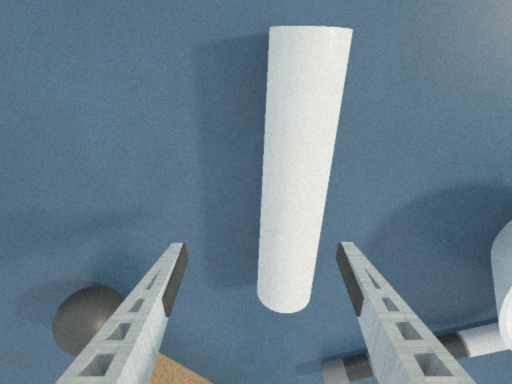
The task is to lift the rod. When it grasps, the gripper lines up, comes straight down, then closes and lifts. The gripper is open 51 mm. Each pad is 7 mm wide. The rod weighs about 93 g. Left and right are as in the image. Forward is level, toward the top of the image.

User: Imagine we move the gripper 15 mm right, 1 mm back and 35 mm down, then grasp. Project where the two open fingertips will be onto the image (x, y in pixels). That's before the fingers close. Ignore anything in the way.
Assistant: (237, 205) and (350, 204)

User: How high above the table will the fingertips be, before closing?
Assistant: 29 mm

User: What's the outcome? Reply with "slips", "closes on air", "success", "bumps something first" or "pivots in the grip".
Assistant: slips

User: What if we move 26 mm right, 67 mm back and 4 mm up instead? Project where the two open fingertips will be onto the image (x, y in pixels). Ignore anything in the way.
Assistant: (261, 382) and (380, 382)

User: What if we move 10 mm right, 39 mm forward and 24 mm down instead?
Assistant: (218, 121) and (361, 119)

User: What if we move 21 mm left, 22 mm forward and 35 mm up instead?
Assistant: (34, 271) and (287, 269)

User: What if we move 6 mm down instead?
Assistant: (191, 240) and (332, 239)
